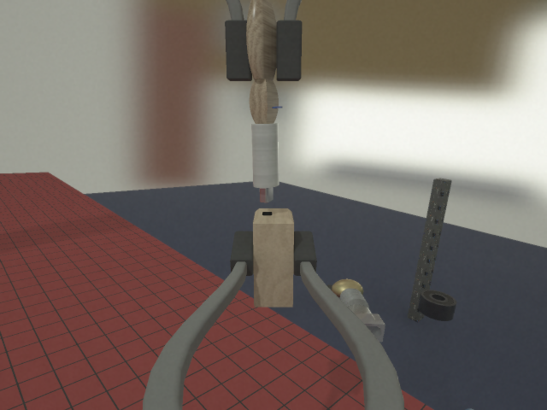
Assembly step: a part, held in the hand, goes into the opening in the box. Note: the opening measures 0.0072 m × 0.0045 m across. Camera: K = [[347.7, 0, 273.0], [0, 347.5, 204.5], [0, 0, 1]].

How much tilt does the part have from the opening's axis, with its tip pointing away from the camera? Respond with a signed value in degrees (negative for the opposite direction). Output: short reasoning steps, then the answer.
If it were straight, the part would be seen about 77° from end-on
It's seen about 76° from end-on
Its tail end leans 77 - 76 = 1° towards the camera, so its tip points away from the camera
So: 1
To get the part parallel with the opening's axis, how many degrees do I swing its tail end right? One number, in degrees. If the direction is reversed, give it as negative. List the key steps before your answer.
Tip at [266, 200]
50 mm back along its center line: [263, 82]
If it were straight, that would be at [266, 82]
The difference has a component of 2.1 px left
At about 2.44 px/mm, that's 2.1 / 2.44 = 0.9 mm
Its tail end leans asin(0.9 / 50) = 1° that way, so its tip points right
So: 1
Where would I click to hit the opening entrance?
[267, 213]
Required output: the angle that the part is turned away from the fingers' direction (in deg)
1°
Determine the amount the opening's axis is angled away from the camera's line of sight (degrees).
75°
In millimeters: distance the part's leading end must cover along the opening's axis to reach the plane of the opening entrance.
6.6 mm
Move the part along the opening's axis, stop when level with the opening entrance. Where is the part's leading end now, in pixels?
[266, 215]
